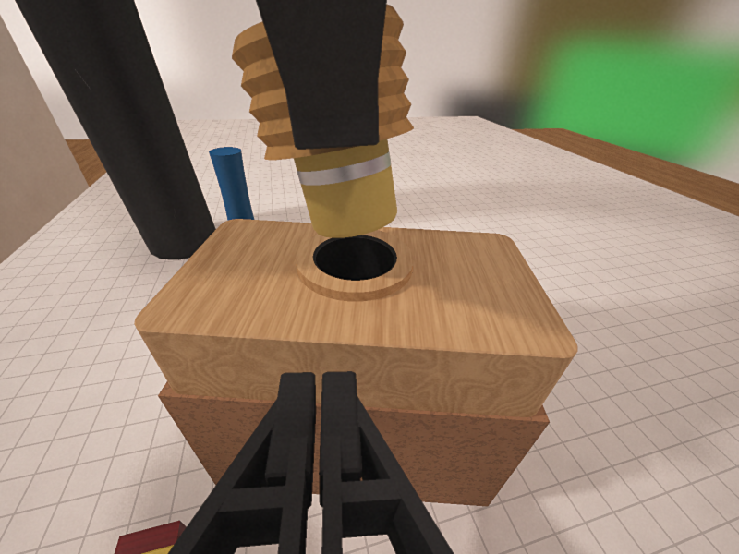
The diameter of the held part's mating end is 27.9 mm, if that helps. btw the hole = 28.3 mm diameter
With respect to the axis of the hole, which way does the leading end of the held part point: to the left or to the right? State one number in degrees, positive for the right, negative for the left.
12
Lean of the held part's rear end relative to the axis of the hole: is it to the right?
no
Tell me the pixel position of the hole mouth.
(355, 254)
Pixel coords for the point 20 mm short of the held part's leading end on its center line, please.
(342, 157)
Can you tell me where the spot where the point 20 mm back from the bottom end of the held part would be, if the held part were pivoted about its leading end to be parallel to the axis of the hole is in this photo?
(356, 158)
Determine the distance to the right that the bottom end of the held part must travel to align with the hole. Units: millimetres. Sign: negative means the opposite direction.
0.0
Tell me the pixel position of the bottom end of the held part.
(355, 221)
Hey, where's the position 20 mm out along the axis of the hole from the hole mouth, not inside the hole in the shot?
(355, 203)
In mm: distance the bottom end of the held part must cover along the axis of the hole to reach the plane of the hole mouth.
14.7 mm
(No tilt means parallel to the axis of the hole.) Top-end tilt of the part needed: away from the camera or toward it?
The top end needs tilting 8° toward the camera.
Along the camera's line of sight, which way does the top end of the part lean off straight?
Away from the camera
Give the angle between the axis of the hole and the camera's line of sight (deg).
57 deg
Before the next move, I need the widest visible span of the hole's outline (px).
78 px
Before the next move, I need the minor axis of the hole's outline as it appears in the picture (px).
43 px
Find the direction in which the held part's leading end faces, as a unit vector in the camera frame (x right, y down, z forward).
[0.18, 0.86, 0.48]
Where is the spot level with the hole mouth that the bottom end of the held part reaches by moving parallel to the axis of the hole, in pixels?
(355, 258)
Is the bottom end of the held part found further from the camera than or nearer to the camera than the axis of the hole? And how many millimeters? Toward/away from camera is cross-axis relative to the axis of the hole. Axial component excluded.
nearer, 2.4 mm
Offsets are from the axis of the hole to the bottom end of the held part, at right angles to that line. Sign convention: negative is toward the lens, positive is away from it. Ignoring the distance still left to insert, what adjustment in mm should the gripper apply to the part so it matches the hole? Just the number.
2.4
